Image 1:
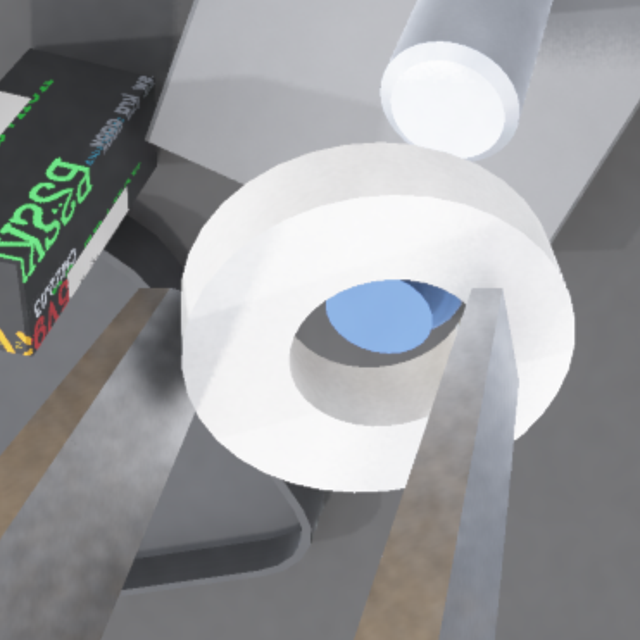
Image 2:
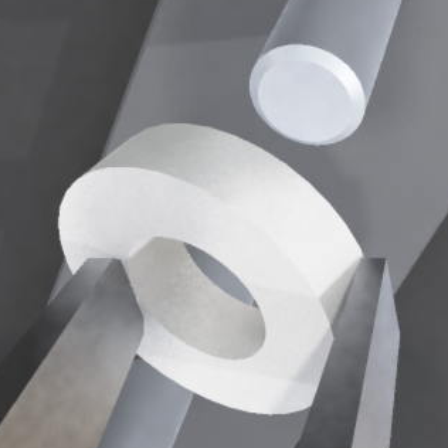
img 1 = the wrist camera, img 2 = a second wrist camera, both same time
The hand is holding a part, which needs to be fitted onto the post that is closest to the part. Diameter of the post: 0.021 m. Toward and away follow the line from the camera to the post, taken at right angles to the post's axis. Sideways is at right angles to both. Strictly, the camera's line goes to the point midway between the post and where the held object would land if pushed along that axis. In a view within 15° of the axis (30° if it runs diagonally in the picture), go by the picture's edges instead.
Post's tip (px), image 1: [447, 110]
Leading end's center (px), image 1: [377, 298]
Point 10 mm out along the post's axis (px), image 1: [434, 146]
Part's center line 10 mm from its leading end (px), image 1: [387, 347]
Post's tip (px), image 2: [305, 102]
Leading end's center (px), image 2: [243, 253]
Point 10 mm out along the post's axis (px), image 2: [293, 131]
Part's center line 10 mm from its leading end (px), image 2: [203, 294]
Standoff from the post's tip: 45 mm
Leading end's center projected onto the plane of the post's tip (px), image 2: [307, 101]
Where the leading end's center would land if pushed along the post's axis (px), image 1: [445, 112]

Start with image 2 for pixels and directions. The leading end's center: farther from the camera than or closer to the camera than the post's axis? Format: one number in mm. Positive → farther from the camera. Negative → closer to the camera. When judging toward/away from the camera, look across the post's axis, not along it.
0

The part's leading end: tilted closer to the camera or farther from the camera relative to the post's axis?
Closer

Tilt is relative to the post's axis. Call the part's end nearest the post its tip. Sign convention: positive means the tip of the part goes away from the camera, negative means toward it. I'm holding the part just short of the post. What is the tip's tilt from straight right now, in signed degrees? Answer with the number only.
-10

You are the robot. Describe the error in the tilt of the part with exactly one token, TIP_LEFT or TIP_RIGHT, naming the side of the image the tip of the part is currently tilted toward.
TIP_RIGHT

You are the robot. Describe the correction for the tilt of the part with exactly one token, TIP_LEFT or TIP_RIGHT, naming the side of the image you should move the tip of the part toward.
TIP_LEFT
